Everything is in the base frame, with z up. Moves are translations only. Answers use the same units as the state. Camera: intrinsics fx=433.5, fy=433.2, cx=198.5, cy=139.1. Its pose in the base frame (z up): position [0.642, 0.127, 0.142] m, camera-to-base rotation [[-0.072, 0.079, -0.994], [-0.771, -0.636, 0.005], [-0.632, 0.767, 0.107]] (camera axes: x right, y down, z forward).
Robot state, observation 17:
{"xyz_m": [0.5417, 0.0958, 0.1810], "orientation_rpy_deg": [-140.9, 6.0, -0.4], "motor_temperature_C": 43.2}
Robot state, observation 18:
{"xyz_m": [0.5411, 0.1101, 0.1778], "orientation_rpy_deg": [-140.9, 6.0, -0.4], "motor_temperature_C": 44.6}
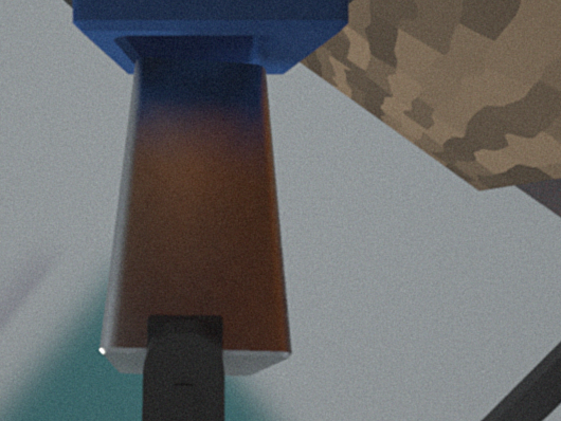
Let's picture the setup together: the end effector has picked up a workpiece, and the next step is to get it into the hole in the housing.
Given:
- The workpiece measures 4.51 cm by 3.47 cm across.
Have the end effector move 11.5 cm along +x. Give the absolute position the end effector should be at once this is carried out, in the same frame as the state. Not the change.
[0.6561, 0.1101, 0.1778]

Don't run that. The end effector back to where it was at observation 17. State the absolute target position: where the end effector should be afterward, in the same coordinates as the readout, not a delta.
[0.5417, 0.0958, 0.1810]
